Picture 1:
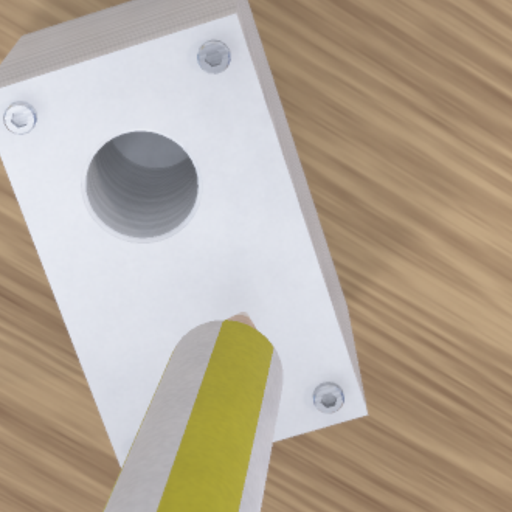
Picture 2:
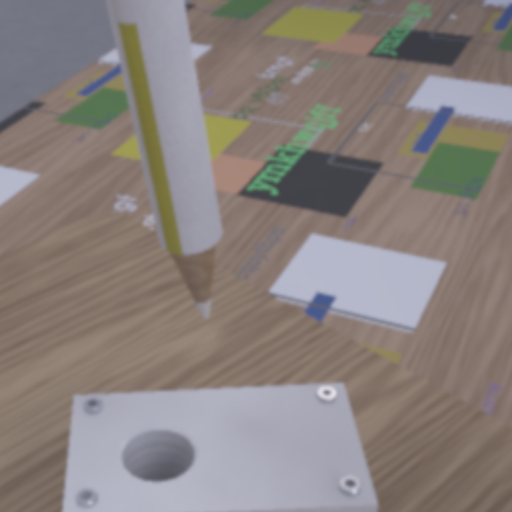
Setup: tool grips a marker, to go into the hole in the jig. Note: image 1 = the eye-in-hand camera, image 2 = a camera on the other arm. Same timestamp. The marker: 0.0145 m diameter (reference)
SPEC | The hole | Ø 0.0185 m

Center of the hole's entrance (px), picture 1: [141, 186]
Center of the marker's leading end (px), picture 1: [243, 316]
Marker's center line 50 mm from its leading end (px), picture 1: [199, 461]
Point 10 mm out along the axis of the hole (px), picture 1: [137, 206]
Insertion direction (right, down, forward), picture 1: [0.00, -0.26, 0.96]
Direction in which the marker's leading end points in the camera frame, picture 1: [0.10, -0.15, 0.98]
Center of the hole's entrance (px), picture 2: [158, 453]
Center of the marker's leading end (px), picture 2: [206, 316]
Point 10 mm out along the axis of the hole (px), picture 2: [156, 423]
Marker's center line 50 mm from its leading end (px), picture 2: [171, 135]
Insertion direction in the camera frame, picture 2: [0.04, 0.82, 0.57]
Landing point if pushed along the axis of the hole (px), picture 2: [208, 415]
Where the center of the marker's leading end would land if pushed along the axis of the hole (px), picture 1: [242, 236]
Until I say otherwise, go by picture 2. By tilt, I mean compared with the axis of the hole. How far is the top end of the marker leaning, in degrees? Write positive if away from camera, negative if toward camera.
-3°
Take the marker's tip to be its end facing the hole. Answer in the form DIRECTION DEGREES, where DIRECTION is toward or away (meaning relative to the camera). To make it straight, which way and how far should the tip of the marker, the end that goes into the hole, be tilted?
toward 3
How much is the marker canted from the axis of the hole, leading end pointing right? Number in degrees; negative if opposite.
8
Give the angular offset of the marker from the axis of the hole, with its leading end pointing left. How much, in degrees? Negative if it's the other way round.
-8
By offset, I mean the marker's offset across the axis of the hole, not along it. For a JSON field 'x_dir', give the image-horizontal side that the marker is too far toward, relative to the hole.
right
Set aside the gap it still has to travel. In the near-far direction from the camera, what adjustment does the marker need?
Move it nearer the camera.
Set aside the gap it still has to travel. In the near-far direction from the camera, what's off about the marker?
It's too far from the camera.
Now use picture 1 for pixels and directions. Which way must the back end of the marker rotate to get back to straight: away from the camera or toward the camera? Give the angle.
Away from the camera, 6°
